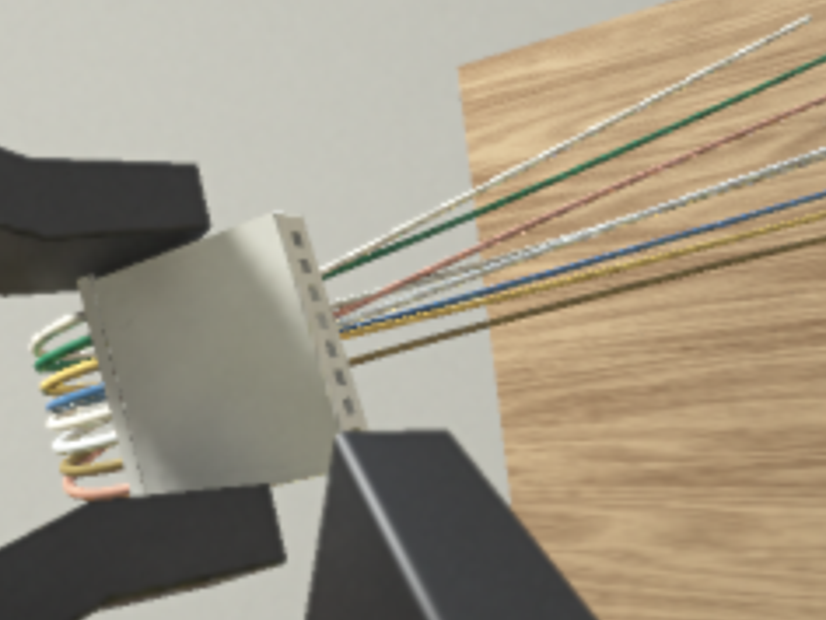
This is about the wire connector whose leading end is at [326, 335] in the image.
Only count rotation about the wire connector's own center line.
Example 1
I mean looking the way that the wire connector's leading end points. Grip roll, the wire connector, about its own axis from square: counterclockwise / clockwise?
clockwise
